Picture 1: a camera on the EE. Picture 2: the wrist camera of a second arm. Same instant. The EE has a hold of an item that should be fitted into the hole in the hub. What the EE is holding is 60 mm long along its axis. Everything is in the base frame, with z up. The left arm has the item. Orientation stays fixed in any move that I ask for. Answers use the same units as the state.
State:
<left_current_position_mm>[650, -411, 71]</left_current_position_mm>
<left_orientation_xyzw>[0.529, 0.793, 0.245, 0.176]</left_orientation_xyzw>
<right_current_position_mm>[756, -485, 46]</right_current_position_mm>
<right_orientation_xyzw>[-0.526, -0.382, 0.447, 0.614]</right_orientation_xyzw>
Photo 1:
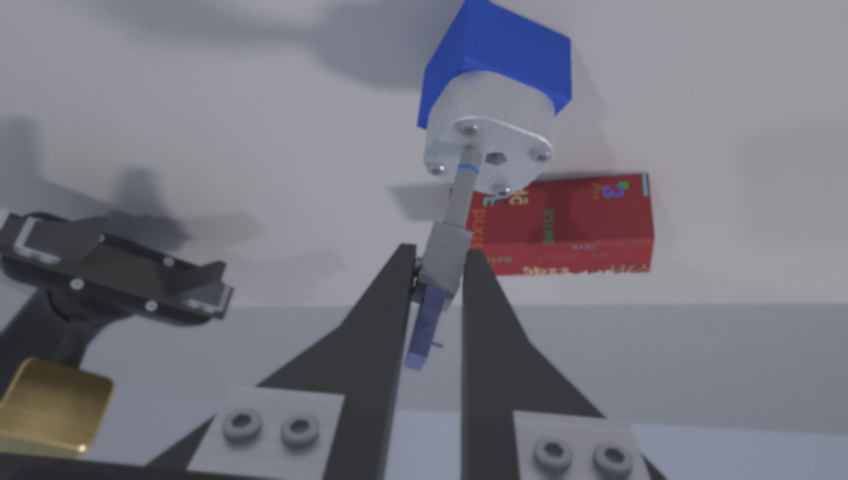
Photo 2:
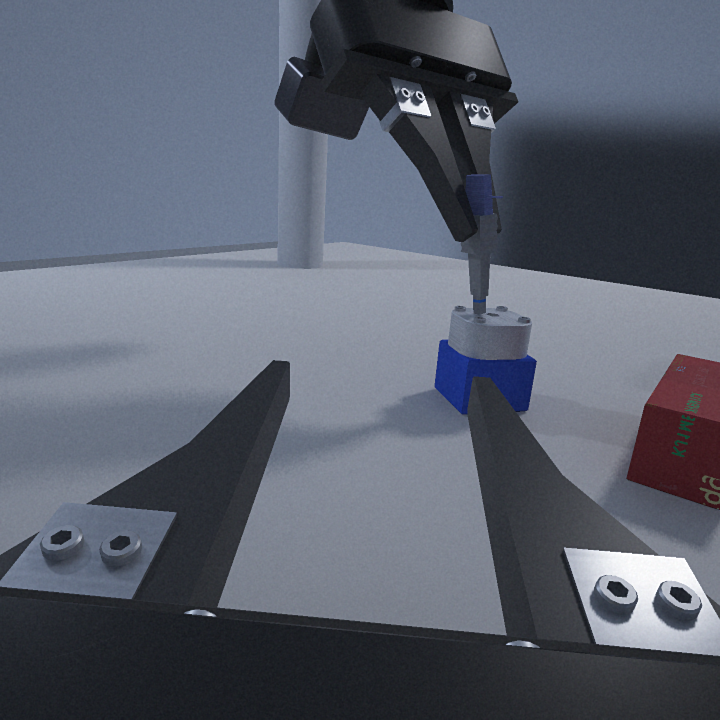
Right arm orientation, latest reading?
[-0.526, -0.382, 0.447, 0.614]

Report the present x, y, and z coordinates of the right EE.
[756, -485, 46]
